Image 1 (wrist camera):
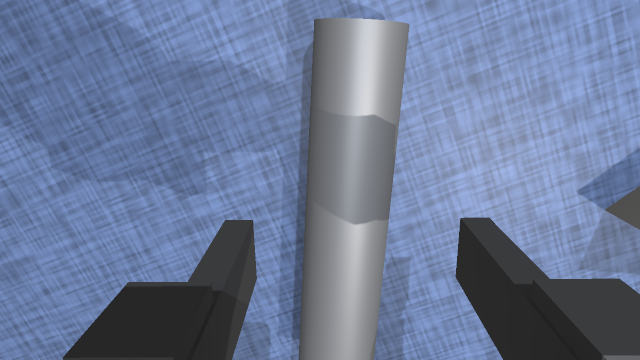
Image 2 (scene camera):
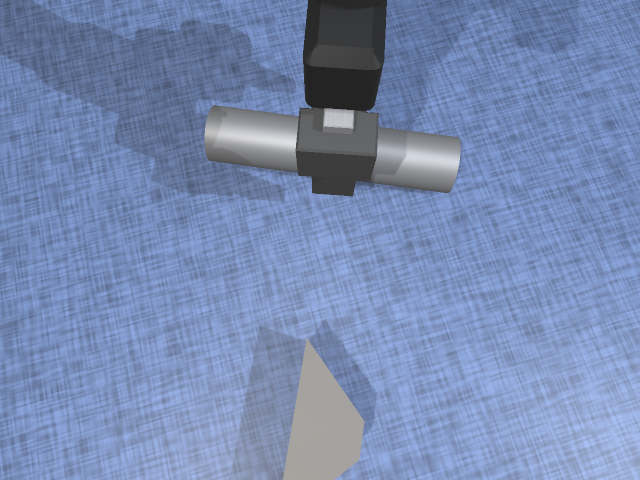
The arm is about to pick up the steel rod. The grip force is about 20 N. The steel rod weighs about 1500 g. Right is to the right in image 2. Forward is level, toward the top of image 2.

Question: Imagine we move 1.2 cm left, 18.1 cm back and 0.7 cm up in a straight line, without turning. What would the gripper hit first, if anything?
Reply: Nothing
